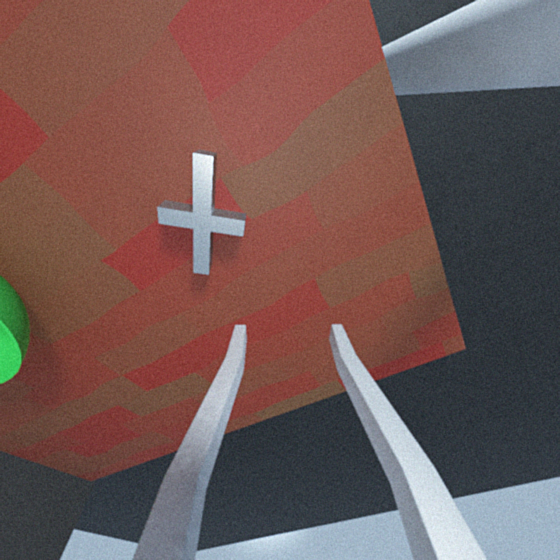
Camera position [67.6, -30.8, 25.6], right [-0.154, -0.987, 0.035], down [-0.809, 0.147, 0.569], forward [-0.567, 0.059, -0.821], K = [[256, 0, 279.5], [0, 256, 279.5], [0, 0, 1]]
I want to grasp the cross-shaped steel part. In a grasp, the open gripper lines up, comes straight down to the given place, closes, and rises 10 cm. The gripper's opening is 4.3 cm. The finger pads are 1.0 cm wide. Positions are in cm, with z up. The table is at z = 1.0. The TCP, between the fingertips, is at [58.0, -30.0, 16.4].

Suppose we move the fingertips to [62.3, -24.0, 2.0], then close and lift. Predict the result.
It's held firmly, and lifts cleanly.

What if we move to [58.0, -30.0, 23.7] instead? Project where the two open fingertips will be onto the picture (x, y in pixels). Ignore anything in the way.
[226, 532] and [382, 526]

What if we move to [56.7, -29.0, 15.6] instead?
[234, 340] and [310, 339]

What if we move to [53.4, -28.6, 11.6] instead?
[245, 329] and [301, 329]
